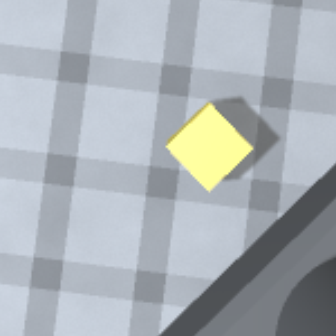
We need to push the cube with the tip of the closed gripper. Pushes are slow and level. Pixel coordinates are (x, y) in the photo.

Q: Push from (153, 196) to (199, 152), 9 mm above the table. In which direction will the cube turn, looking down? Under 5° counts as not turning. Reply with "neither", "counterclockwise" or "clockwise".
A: neither
